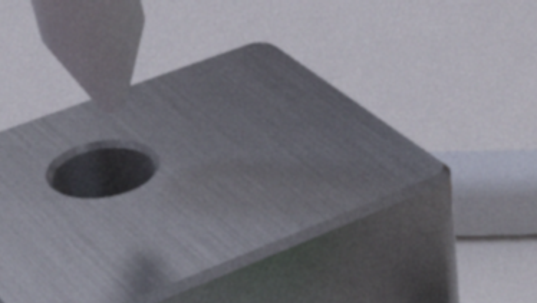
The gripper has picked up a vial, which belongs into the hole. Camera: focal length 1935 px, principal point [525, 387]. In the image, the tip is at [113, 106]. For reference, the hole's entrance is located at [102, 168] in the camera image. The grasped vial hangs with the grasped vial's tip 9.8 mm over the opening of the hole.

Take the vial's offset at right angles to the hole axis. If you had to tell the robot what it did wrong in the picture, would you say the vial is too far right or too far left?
I'd say it's too far right.
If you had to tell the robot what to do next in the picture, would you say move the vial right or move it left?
I'd say move it left.
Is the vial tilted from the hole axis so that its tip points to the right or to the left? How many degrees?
Right, 3°
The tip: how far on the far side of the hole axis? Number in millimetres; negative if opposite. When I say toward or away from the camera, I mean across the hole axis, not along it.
-4.5
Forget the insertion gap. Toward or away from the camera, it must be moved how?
Away from the camera
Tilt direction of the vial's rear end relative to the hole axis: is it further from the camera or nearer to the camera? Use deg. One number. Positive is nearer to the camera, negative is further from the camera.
+3
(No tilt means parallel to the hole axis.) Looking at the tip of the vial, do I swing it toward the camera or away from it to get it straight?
Toward
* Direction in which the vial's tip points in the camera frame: [0.07, 0.75, 0.66]
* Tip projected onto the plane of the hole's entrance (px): [127, 185]
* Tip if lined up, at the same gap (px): [87, 90]
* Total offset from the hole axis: 5.0 mm
